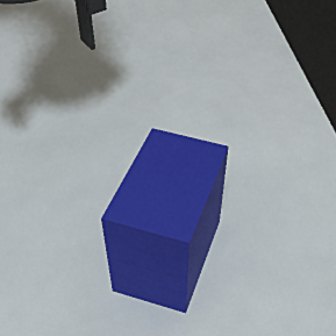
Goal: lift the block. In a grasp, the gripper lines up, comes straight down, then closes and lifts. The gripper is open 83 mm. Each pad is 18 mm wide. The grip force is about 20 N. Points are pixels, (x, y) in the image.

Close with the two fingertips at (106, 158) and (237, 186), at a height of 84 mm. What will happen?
The fingers miss it, and close on air.
